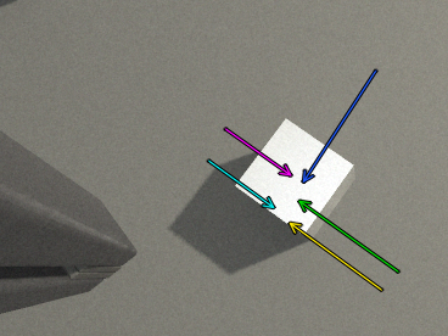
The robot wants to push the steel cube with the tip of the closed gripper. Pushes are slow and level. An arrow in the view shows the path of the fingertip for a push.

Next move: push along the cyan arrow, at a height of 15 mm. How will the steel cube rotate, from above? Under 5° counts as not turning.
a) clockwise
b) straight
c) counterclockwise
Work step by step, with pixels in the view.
The push goes from [208, 160] to [273, 207].
In the view, it goes mostly right.
The center of mass is at [299, 181].
The push's line passes below the center of mass.
Pushing right, below the center of mass, turns it counterclockwise.
Answer: c
